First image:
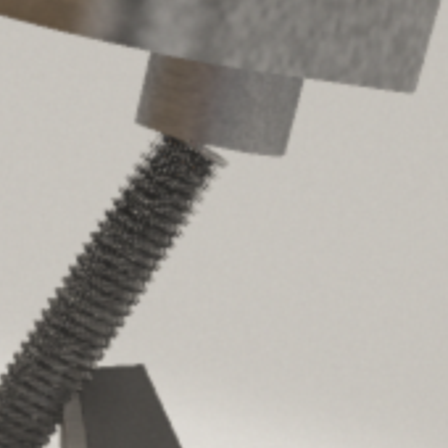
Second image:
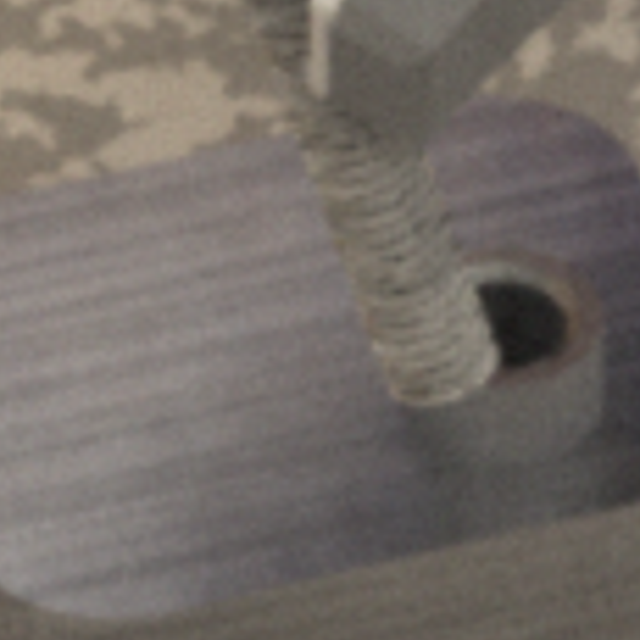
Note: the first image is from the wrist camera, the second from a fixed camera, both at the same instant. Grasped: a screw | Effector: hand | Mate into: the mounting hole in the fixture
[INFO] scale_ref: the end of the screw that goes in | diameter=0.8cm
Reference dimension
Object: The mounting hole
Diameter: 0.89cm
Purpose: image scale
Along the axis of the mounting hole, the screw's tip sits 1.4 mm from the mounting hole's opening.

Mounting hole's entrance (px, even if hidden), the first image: (209, 137)
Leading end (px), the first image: (195, 140)
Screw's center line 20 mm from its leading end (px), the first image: (83, 317)
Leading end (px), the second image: (444, 372)
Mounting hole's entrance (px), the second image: (501, 315)
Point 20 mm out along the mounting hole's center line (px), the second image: (499, 95)
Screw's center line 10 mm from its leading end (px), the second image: (400, 250)
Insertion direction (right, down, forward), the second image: [0.03, 0.72, 0.69]
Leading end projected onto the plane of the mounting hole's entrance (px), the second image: (444, 386)
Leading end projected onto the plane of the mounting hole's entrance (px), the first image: (199, 126)

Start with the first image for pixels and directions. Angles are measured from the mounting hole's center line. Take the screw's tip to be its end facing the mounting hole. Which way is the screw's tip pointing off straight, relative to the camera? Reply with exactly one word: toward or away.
away

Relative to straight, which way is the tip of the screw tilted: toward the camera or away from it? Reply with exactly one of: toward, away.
away

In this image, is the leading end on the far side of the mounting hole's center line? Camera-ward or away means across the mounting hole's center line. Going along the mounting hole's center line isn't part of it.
Yes

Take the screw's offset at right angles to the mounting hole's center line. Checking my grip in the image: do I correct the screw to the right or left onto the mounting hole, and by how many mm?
Right, 1.2 mm

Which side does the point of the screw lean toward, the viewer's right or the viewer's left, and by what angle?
The viewer's right, 19°

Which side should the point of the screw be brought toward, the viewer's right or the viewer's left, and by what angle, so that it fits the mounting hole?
The viewer's left, 19°

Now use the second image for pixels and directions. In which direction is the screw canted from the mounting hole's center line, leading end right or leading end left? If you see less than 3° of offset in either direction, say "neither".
Right

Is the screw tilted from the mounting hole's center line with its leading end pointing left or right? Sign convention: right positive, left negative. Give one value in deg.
+16
